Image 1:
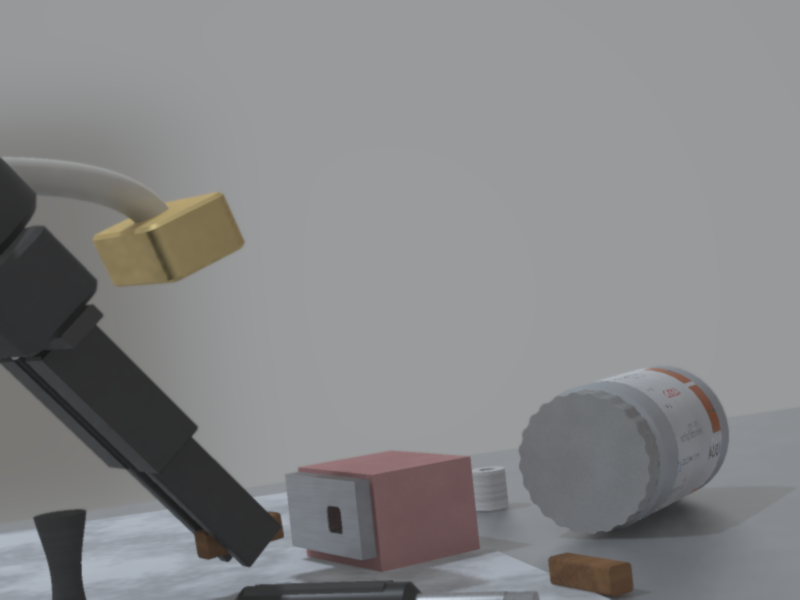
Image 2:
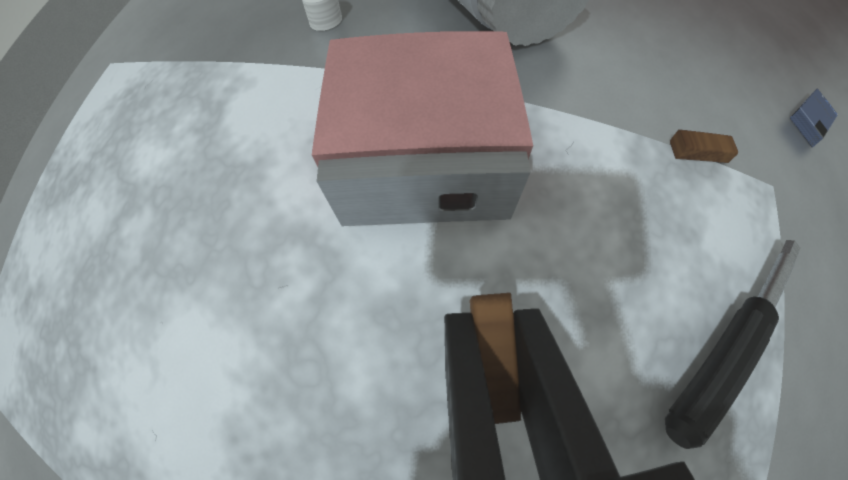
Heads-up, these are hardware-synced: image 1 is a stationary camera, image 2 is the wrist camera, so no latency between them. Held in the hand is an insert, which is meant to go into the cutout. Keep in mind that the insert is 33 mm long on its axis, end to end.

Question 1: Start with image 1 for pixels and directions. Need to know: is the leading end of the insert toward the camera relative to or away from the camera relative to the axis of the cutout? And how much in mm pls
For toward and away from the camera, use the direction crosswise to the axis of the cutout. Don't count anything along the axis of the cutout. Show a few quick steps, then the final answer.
Image 1: tip at (276, 524), cutout at (334, 520)
Image 2: tip at (489, 296), cutout at (457, 202)
Let g be the gap along the axis, d the offset away from image 1's camera, and s the offset downward in image 1
s ≈ -3.0 mm
In image 1 it looks 23.0 mm out along the axis: 0.87 g + 0.49 d = 23.0
In image 2 it looks 6.9 mm across the axis (right is positive): -1.0 d + 0.1 s = 6.9
Solving: g = 30.5 mm, d = -7.2 mm
=> toward, 7.2 mm
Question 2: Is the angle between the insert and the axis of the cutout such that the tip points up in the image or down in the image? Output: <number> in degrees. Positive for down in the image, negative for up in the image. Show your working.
Tip at (276, 524)
30 mm back along its center line: (209, 543)
If it were straight, that would be at (207, 538)
The difference has a component of 5.3 px down in the image
At about 2.63 px/mm, that's 5.3 / 2.63 = 2.0 mm
Its tail end leans asin(2.0 / 30) = 4° that way, so its tip points up in the image
=> -4
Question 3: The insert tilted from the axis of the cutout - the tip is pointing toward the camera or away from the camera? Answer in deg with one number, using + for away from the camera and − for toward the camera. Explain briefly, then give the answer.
Tip at (276, 524)
30 mm back along its center line: (209, 543)
If it were straight, that would be at (207, 538)
The difference has a component of 0.4 px toward the camera
At about 1.08 px/mm, that's 0.4 / 1.08 = 0.4 mm
Its tail end leans asin(0.4 / 30) = 1° that way, so its tip points away from the camera
=> +1
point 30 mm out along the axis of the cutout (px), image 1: (270, 533)
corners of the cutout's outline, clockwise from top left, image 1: (326, 505), (339, 507), (342, 534), (329, 532)
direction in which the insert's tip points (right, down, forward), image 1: [0.81, -0.15, 0.56]
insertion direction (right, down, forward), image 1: [0.84, -0.09, 0.54]
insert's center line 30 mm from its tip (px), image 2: (498, 408)
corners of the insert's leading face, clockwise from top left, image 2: (472, 295), (512, 292), (505, 298), (469, 301)
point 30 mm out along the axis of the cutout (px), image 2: (464, 299)
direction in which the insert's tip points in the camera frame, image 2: [-0.06, -0.95, 0.30]
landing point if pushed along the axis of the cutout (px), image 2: (480, 195)
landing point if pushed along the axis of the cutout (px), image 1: (341, 511)
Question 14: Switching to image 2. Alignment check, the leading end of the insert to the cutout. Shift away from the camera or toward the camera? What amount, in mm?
away, 3.4 mm
